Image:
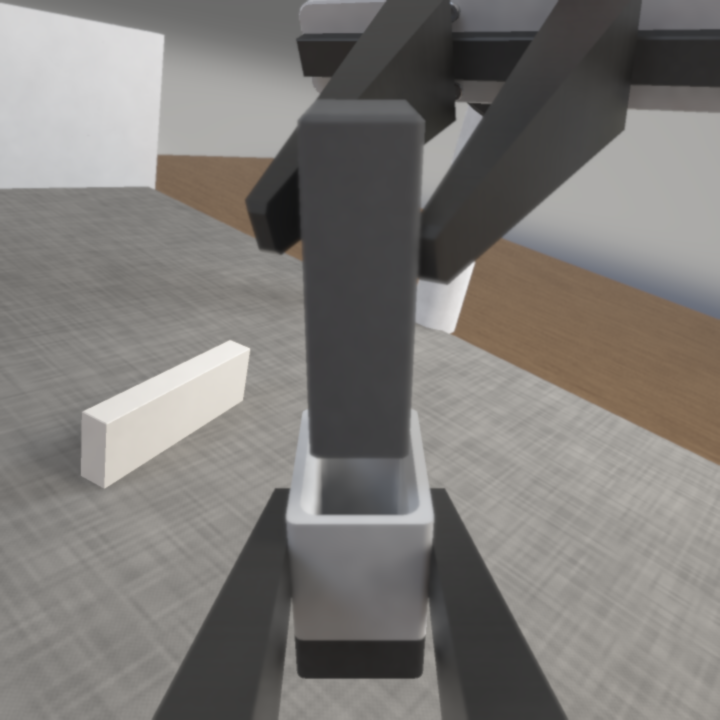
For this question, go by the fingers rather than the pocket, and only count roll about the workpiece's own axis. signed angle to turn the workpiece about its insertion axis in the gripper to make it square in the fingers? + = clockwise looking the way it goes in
+29°
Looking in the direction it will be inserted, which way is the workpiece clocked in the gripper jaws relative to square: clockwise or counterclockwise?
Counterclockwise
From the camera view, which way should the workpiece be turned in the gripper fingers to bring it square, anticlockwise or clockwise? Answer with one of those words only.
clockwise
